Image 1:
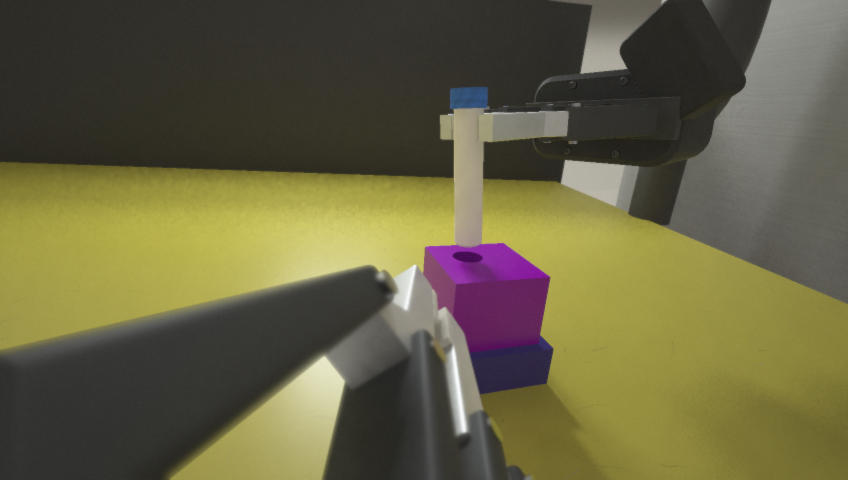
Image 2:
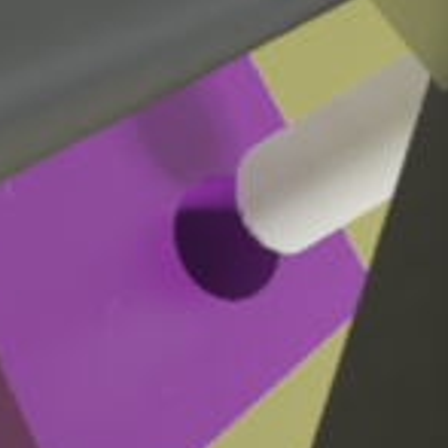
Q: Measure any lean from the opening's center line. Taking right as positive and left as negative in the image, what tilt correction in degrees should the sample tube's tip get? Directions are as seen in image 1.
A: -5.3°

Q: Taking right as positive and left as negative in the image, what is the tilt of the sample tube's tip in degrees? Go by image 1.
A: 5.3°

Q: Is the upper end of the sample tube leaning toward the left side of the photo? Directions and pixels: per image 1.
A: Yes

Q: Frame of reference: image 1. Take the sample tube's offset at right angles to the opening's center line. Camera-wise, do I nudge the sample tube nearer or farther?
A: farther

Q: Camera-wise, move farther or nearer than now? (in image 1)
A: Farther

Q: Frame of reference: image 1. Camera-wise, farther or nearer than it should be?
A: Nearer
